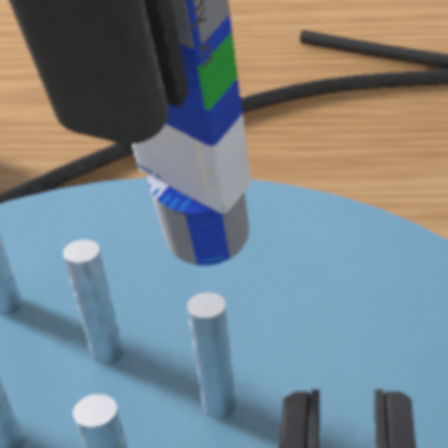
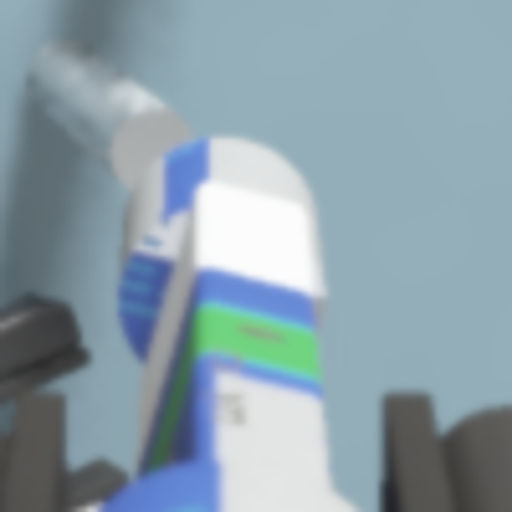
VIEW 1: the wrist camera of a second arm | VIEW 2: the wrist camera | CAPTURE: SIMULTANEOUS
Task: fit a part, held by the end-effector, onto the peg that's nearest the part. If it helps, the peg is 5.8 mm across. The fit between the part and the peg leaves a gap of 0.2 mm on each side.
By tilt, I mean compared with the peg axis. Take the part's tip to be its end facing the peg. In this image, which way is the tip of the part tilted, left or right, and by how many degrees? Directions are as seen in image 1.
Right, 3 degrees
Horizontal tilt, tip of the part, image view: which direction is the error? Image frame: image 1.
Right
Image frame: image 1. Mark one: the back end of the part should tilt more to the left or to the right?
right
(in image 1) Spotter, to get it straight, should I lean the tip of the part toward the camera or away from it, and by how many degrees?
Toward the camera, 18°
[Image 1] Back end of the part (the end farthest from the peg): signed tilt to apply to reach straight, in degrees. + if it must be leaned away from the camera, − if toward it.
18°
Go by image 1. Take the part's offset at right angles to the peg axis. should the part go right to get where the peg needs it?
no
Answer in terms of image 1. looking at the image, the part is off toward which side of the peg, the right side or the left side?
the right side
